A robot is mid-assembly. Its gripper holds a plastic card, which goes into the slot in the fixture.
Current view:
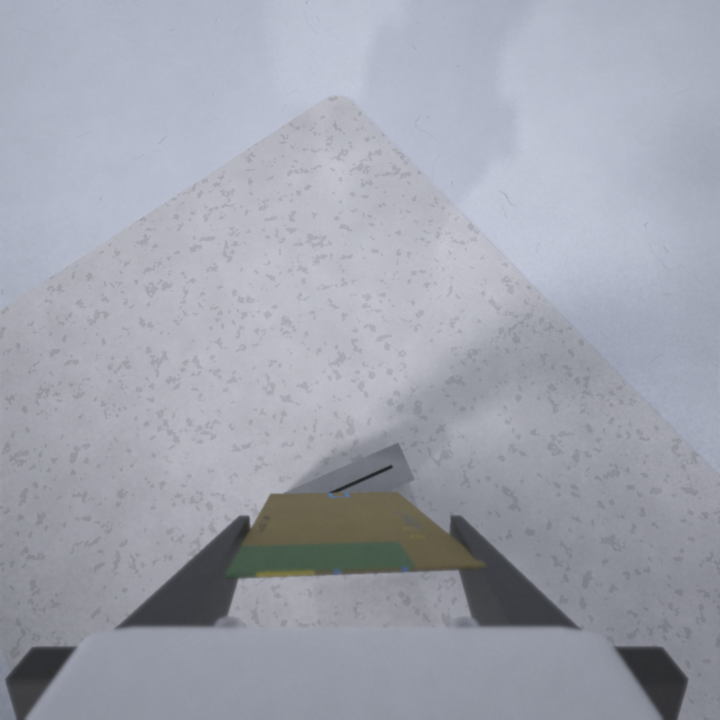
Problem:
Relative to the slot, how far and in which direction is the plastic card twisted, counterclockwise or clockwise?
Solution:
It's twisted 23° clockwise.

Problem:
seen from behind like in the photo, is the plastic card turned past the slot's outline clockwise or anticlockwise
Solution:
clockwise

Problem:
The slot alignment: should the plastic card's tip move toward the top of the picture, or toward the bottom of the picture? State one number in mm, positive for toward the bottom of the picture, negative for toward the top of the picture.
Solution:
0.0

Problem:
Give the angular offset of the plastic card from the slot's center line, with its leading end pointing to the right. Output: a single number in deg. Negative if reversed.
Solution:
-8

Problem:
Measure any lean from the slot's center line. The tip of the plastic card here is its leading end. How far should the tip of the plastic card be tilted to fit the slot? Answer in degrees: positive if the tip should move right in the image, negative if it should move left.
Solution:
+8°

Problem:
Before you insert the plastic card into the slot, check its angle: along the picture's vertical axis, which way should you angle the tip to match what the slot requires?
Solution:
Down

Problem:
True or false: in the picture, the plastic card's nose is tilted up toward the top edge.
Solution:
True
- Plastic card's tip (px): [335, 493]
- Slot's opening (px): [341, 488]
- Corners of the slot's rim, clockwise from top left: [290, 509], [390, 465], [392, 468], [291, 513]
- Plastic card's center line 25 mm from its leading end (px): [339, 506]
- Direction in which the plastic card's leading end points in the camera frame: [-0.11, 0.14, 0.98]

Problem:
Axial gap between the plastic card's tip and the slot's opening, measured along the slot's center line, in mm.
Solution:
Hard to tell when looking along the axis: roughly 19 to 40 mm. A look from the side would help.
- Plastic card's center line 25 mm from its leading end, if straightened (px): [329, 500]
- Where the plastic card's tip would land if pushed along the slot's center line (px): [339, 488]
